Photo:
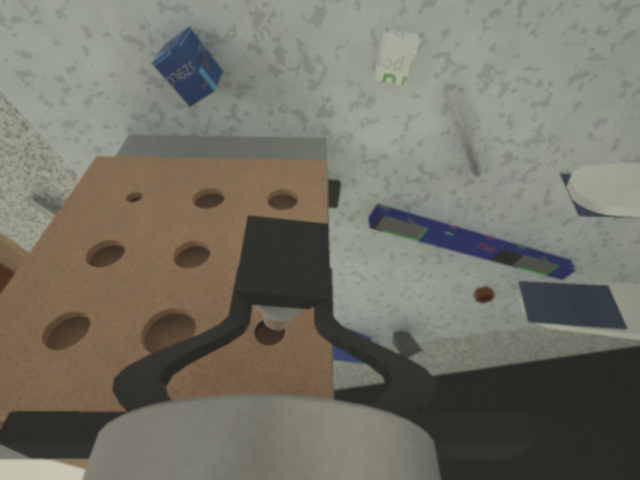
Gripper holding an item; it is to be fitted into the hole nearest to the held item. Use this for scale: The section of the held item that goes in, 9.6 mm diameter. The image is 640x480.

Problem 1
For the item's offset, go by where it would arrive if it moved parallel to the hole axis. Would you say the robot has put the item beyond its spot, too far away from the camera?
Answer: No
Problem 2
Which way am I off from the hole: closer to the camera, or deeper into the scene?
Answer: Closer to the camera.
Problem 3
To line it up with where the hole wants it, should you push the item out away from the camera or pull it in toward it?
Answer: Push out
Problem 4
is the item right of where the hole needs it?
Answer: yes
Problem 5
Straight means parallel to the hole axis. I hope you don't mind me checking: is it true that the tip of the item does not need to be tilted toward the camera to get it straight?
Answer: No
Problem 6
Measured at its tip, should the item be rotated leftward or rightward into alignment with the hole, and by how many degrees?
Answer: Rightward, 7°
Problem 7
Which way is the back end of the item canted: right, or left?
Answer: It's canted right.
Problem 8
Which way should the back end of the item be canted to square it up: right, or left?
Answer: It should be canted left.
